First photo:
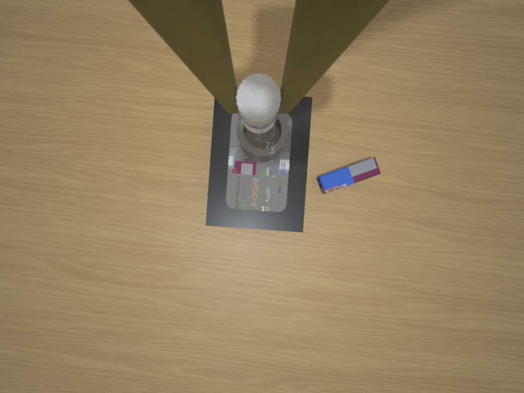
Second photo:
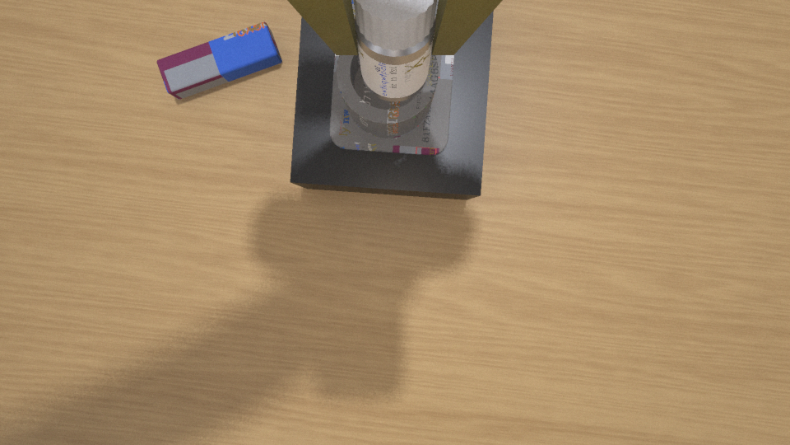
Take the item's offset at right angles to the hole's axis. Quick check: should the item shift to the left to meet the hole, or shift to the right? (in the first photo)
It should shift to the right.
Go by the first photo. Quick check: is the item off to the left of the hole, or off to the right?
It's off to the left.
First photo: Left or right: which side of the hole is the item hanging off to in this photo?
left
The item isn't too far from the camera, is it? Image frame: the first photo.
Yes, it is.
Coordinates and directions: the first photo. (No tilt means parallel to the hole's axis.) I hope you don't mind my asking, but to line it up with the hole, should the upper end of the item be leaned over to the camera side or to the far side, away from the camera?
Far side
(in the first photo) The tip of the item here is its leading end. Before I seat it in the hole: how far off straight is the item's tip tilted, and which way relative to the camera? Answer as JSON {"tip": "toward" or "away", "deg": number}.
{"tip": "away", "deg": 11.4}
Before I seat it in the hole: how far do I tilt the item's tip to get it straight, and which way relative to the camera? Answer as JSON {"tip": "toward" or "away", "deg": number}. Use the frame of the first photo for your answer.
{"tip": "toward", "deg": 11.4}
